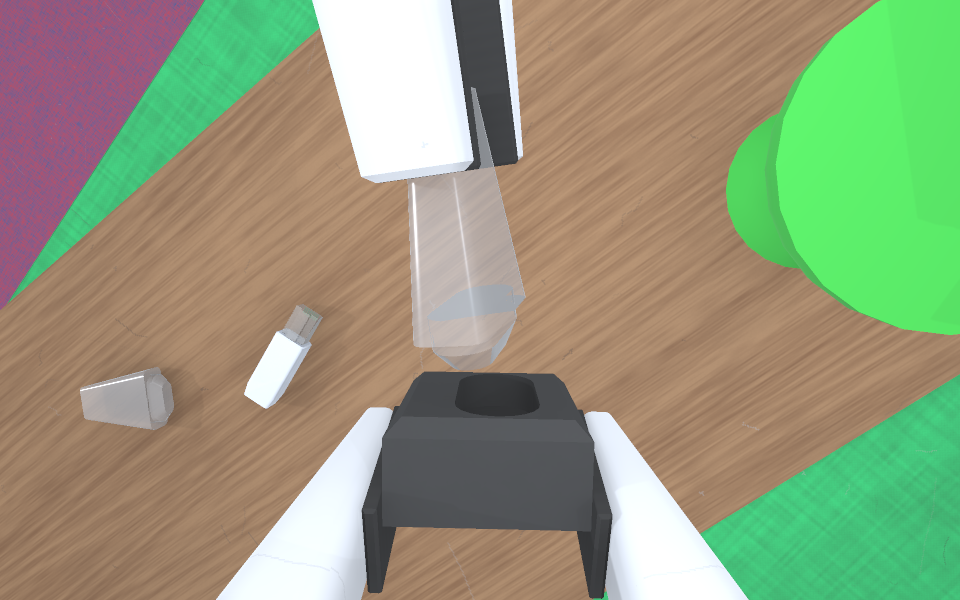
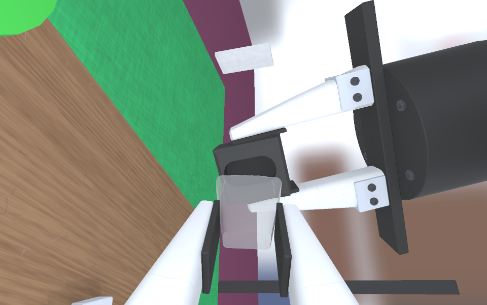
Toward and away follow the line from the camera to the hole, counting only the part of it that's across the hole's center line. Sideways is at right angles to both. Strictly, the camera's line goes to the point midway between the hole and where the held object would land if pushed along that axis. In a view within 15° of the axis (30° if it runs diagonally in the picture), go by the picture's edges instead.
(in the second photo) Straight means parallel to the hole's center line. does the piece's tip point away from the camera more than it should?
no
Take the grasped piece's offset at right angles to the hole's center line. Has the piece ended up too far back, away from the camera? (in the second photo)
Yes
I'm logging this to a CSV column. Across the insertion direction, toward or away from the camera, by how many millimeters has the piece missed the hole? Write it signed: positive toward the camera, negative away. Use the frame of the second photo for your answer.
-2
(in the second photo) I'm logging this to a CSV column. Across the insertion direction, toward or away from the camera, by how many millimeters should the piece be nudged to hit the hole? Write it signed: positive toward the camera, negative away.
2
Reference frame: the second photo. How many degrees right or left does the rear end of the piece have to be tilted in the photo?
11° left.
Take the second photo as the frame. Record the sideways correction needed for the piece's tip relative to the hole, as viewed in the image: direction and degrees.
Right, 11°
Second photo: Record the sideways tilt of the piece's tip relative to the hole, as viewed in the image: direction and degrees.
Left, 11°
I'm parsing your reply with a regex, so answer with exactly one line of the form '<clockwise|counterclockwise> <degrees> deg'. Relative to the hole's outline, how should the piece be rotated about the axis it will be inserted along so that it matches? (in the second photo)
counterclockwise 16 deg
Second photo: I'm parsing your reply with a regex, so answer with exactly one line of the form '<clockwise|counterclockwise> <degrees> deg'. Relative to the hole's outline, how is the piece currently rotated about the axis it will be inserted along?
clockwise 16 deg
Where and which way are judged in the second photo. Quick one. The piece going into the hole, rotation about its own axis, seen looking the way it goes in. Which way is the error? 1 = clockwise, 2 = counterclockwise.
1
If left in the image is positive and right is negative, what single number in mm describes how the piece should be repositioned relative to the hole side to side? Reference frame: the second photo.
+2 mm
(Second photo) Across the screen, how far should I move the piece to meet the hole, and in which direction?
2 mm to the left
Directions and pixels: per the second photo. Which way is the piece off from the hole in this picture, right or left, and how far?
Right, 2 mm
